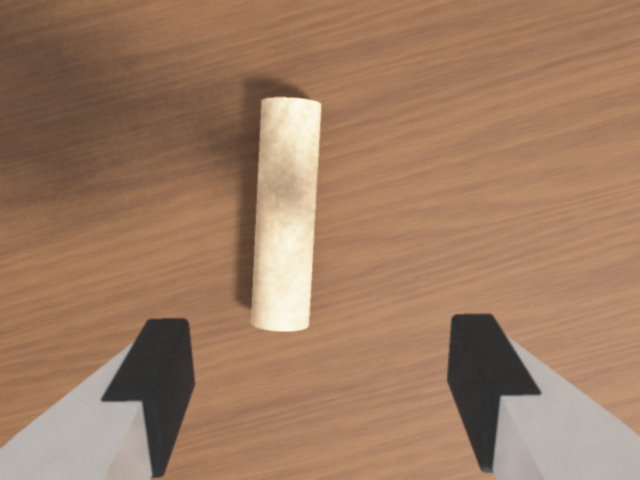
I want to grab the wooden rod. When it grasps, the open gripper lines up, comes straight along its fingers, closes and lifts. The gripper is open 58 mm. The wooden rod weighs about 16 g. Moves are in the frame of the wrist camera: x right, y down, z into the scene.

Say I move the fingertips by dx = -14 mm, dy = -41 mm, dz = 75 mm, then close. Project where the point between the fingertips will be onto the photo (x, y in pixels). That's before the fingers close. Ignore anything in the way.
[280, 196]

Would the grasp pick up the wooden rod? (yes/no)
yes
